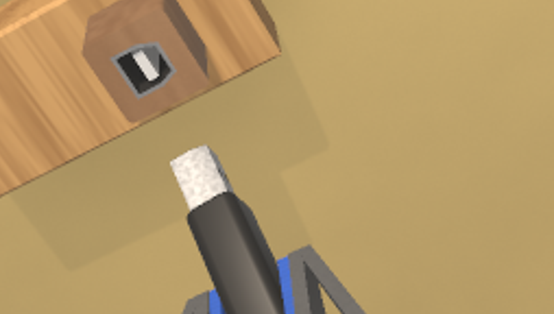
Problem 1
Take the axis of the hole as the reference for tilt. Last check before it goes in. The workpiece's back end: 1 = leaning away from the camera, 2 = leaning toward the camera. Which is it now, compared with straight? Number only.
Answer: 1
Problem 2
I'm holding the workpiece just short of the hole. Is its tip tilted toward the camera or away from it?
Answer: Toward the camera.
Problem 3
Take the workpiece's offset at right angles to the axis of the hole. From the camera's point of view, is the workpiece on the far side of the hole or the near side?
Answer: The far side
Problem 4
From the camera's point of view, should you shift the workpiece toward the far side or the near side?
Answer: The near side
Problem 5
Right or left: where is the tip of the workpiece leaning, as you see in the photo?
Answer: left
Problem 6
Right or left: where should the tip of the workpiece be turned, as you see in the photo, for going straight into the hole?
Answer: right
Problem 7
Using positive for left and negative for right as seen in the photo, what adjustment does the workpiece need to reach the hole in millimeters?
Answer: +9.3 mm
